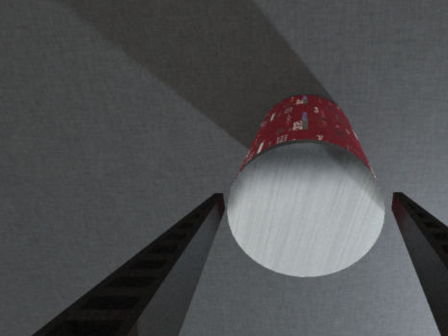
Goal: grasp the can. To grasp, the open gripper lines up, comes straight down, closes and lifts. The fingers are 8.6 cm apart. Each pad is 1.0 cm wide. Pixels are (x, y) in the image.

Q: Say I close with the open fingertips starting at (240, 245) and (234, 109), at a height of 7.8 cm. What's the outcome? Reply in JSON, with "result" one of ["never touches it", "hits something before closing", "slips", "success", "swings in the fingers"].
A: {"result": "slips"}
